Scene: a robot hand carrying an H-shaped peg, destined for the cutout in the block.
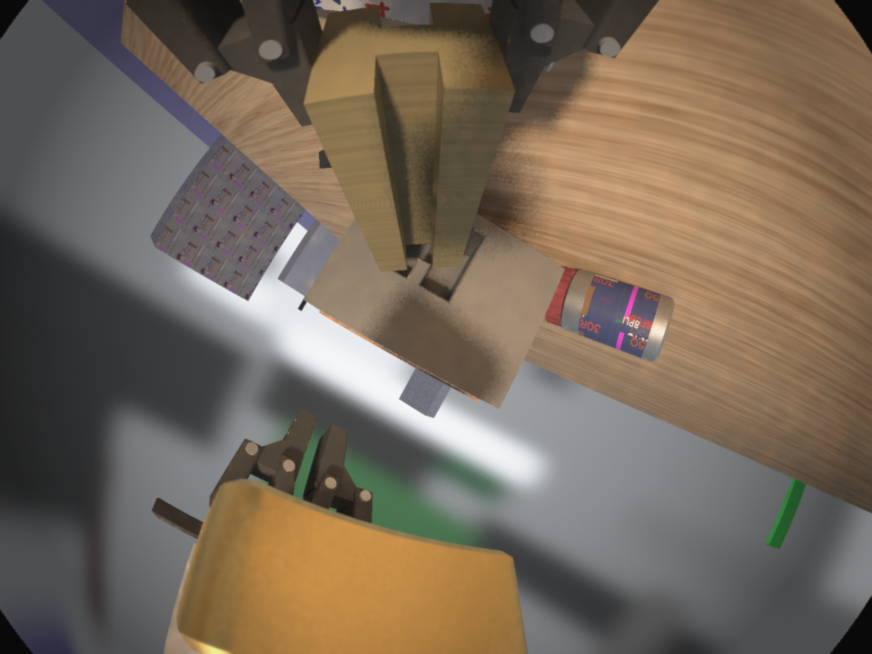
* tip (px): (417, 232)
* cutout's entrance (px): (433, 247)
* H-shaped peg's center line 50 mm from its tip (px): (414, 180)
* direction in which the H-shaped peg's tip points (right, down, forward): [-0.02, 0.13, 0.99]
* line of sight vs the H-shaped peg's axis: 24°
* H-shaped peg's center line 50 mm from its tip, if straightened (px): (427, 183)
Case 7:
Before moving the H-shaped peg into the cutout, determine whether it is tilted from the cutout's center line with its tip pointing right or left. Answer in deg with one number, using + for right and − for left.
6
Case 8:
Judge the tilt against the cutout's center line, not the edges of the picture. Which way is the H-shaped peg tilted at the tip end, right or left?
Right
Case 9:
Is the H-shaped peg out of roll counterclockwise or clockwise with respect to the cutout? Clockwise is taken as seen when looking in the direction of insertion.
counterclockwise
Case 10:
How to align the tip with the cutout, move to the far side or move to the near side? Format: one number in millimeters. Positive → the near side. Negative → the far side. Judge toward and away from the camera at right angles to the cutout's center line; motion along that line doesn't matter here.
0.4
